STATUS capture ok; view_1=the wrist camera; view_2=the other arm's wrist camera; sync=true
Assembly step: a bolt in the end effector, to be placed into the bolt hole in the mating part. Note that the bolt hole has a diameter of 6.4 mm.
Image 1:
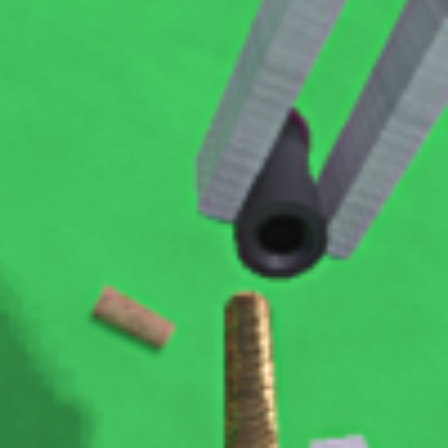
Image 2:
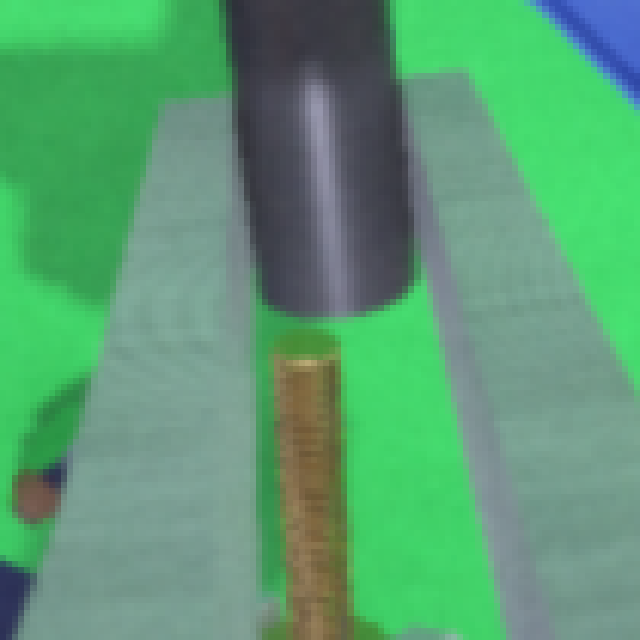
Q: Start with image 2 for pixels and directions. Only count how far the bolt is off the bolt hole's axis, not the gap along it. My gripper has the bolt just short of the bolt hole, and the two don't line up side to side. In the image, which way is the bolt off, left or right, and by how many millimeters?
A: Left, 3 mm
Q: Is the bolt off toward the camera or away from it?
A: away
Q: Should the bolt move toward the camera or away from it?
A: toward
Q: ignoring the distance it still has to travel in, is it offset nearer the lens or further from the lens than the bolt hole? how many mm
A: further from the lens, 6 mm
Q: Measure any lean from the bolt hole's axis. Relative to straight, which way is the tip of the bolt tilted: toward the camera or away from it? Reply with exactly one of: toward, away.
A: toward
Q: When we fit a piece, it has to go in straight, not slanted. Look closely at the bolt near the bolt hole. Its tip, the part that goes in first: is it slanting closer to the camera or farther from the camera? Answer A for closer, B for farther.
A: A
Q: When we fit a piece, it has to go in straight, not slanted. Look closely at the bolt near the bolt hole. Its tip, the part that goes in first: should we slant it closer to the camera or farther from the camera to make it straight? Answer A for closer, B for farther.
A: B
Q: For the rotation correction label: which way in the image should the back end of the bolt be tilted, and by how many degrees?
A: Right, 4°
